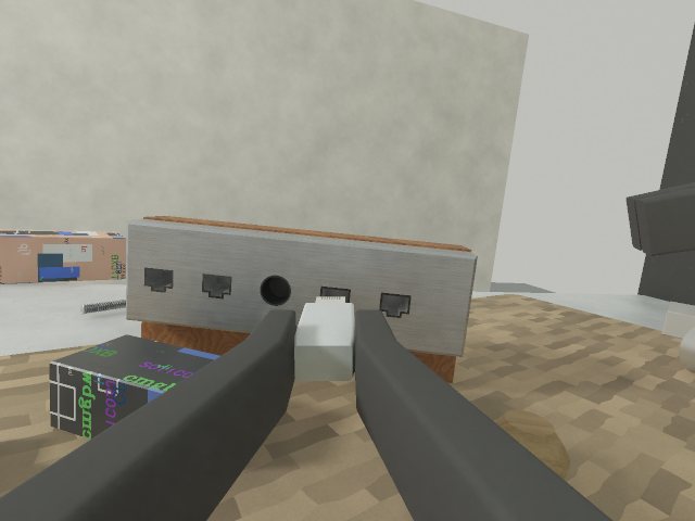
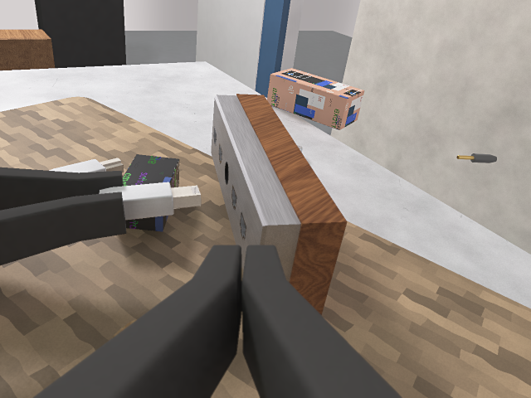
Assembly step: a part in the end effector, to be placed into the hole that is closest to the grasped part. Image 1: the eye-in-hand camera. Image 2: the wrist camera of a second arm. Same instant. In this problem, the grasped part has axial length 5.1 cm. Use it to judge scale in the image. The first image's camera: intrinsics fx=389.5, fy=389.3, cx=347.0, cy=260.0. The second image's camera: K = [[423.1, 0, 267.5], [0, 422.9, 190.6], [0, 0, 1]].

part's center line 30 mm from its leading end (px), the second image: (143, 200)
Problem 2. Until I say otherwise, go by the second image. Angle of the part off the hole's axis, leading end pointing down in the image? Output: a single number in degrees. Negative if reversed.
-4.9
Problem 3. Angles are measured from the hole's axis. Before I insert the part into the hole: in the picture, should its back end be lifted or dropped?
Lifted
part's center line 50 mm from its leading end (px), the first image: (323, 361)
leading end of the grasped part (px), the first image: (331, 304)
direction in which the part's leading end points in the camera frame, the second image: [0.95, -0.10, 0.28]
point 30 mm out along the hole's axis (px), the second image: (180, 198)
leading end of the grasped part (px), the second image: (199, 195)
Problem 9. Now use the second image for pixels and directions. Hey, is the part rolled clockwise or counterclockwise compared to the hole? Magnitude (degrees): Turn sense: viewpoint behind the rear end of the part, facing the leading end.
counterclockwise, 5.4°
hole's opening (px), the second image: (234, 196)
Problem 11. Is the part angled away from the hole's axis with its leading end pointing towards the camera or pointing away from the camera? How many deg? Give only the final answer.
away, 0.9°
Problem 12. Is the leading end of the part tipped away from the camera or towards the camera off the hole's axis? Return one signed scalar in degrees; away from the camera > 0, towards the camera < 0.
0.9
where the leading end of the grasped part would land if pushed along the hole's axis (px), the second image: (234, 194)
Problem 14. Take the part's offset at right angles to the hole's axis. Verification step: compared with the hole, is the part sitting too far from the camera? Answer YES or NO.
NO
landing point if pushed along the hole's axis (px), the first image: (335, 293)
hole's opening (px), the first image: (334, 296)
